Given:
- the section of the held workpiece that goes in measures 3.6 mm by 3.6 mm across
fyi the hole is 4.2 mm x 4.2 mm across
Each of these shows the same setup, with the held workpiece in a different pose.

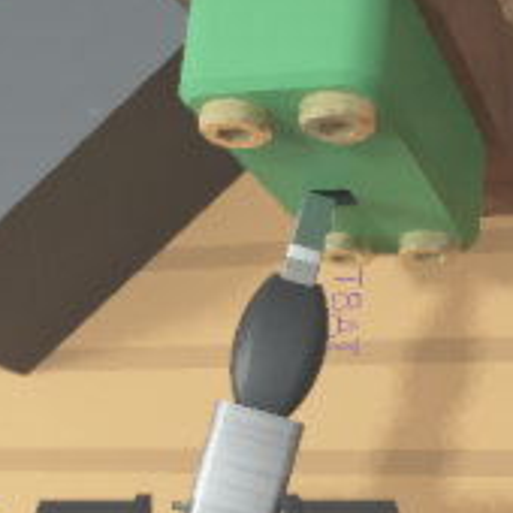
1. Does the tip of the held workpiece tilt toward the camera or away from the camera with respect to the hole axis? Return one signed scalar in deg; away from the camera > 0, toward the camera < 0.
-4.9
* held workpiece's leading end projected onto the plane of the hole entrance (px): (321, 194)

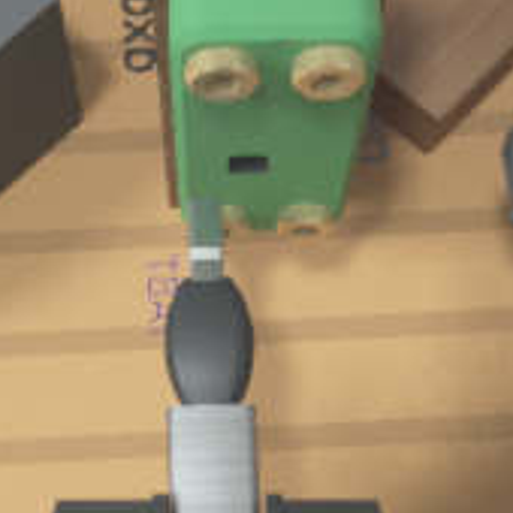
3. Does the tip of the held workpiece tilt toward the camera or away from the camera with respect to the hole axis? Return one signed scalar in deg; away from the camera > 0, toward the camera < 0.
0.0
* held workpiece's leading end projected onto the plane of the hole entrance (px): (204, 179)

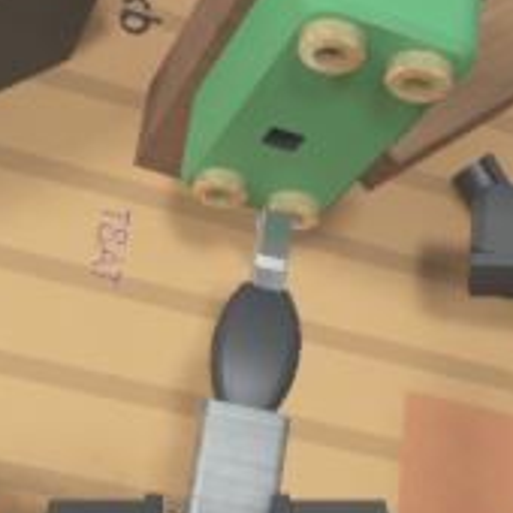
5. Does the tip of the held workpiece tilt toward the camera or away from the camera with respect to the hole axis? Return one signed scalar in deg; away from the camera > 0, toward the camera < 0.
0.0
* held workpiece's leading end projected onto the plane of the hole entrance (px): (289, 132)

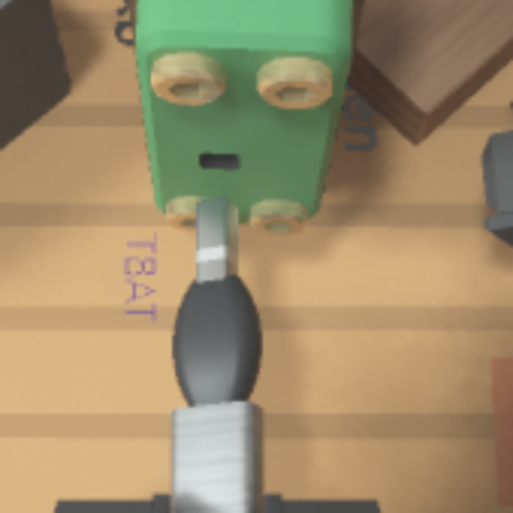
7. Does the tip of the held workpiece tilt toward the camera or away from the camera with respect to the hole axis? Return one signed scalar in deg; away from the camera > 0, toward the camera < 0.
3.0
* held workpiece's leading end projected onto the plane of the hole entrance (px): (218, 178)

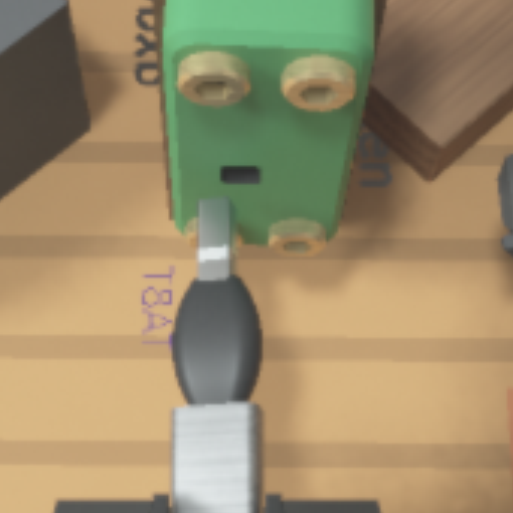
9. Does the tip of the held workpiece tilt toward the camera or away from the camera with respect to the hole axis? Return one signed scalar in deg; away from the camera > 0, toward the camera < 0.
-1.7
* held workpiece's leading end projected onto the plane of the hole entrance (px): (218, 185)

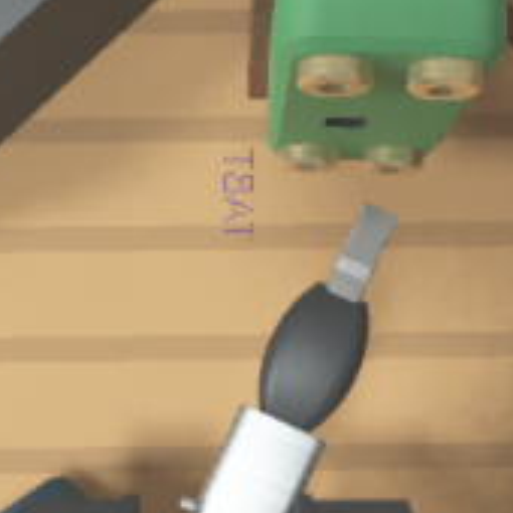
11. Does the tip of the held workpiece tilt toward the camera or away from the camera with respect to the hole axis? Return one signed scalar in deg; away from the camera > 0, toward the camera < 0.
-1.3
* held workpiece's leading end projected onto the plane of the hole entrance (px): (381, 113)

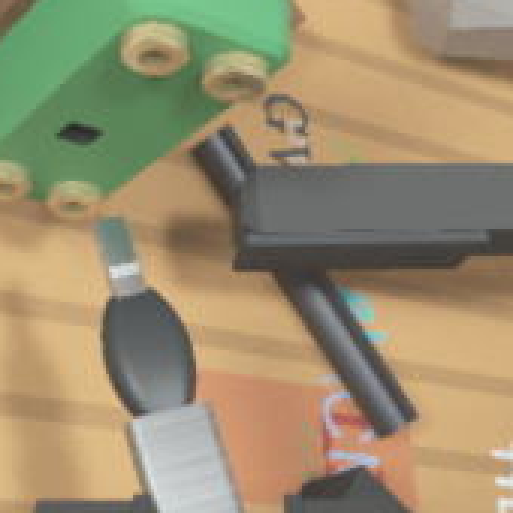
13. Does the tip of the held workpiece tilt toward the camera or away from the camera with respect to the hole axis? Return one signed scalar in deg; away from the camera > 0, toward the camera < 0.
3.6
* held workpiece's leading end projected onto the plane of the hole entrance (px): (109, 136)

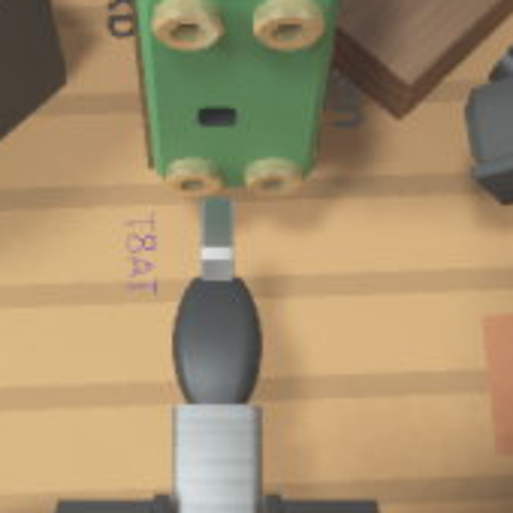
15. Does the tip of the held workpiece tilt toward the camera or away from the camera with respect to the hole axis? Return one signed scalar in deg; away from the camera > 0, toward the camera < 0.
0.0
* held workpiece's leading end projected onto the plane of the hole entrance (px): (217, 117)
